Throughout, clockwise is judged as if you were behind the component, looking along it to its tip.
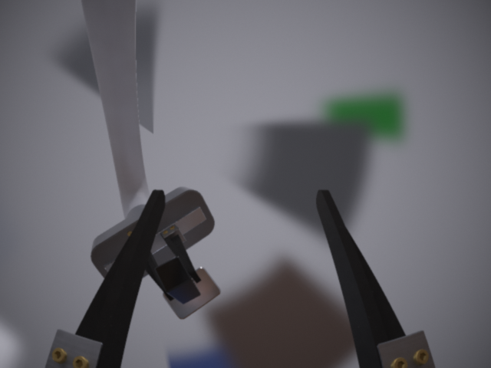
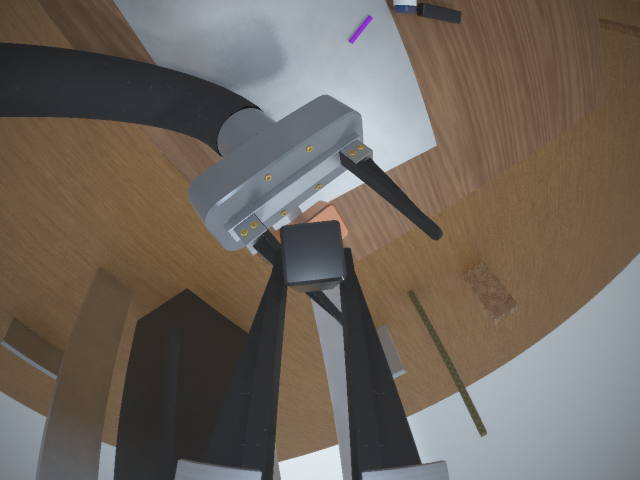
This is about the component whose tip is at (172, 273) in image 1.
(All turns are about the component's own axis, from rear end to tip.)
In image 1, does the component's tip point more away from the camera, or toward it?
Toward

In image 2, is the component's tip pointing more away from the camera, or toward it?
Away

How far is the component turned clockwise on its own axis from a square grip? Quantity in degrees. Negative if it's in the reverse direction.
-6
